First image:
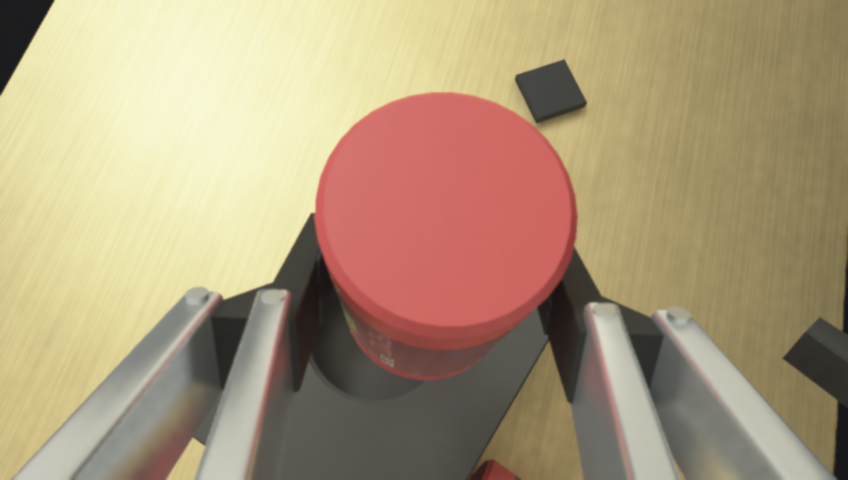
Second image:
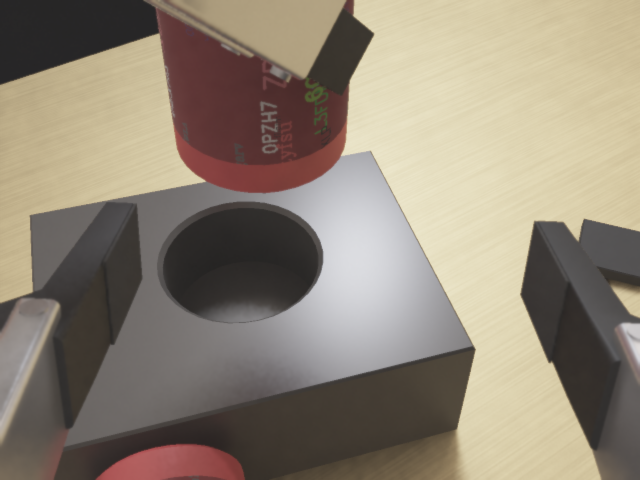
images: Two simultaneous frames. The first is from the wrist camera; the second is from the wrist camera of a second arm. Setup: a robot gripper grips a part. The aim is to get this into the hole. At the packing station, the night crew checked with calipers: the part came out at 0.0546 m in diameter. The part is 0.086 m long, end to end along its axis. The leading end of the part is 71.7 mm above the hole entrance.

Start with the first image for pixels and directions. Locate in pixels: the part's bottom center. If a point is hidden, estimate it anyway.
(425, 298)
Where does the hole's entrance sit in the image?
(377, 328)
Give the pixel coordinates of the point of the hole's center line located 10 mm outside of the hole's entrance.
(376, 324)
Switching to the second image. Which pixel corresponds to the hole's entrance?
(240, 257)
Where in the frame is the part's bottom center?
(261, 139)
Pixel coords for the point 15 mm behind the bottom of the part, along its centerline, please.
(260, 101)
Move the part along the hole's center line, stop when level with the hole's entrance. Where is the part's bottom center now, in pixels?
(272, 285)
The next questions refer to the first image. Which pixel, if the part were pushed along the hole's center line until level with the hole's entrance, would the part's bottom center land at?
(421, 333)
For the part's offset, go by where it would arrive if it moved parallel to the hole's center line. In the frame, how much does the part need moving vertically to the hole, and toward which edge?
2.3 mm, toward the top edge
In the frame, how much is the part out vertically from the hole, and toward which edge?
2.3 mm, toward the bottom edge
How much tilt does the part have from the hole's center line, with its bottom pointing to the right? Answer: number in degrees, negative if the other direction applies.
-2
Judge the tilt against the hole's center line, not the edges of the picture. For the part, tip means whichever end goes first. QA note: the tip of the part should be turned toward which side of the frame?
Right
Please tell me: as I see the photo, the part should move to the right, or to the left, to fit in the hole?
To the left
